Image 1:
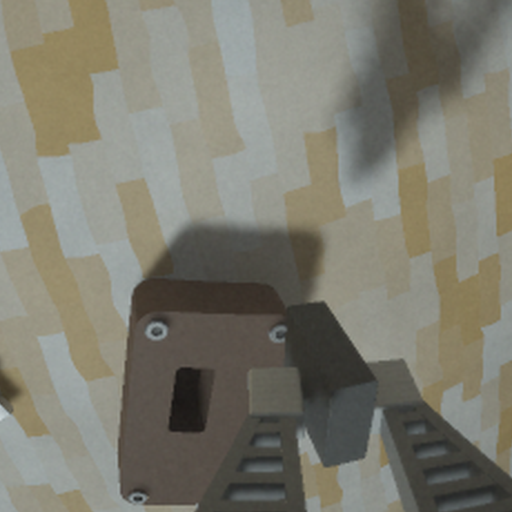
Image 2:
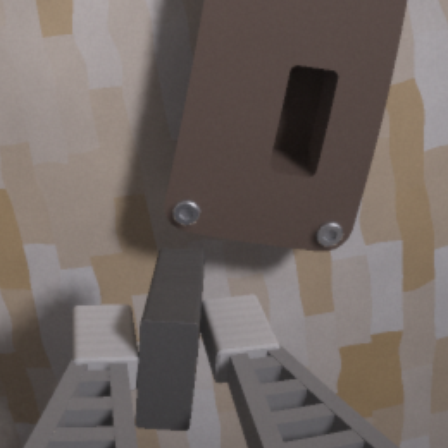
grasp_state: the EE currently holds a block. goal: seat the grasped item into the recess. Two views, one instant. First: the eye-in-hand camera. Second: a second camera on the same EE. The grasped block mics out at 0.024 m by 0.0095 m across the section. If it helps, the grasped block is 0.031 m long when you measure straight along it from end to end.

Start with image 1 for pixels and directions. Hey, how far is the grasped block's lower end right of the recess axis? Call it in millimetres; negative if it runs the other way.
33.0
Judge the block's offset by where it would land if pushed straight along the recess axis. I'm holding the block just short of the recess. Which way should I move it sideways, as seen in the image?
Left.
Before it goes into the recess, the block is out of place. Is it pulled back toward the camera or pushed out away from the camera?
Pulled back
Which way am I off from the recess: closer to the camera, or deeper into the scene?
Closer to the camera.
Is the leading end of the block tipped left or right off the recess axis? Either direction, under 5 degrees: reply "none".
none
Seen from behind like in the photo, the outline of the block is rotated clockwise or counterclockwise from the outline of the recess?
counterclockwise
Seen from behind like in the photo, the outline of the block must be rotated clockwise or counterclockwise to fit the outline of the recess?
clockwise
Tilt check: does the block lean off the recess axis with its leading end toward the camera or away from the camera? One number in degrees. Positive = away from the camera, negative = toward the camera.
-3
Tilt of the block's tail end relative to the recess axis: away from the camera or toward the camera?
away
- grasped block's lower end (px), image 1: [303, 343]
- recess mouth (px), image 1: [191, 401]
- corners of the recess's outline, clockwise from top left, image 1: [176, 367], [216, 368], [204, 432], [167, 432]
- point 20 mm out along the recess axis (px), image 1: [202, 446]
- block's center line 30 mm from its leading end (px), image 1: [349, 425]
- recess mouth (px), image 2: [303, 122]
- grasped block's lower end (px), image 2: [179, 298]
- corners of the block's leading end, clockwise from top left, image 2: [158, 247], [205, 249], [198, 345], [154, 343]
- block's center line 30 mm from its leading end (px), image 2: [166, 377]
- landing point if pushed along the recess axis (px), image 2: [187, 250]
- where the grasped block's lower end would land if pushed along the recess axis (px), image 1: [278, 299]
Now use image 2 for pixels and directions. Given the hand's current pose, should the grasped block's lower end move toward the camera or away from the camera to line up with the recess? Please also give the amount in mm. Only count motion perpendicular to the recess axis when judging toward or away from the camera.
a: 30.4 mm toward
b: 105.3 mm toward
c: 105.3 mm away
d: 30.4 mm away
a
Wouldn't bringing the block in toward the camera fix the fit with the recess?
Yes
